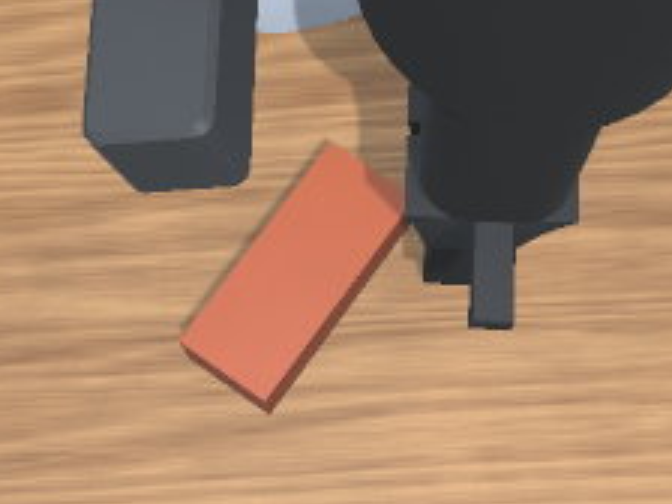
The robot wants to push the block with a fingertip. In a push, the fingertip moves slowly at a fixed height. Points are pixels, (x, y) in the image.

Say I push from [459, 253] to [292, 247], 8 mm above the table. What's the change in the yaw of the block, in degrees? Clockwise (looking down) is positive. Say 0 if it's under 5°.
-42
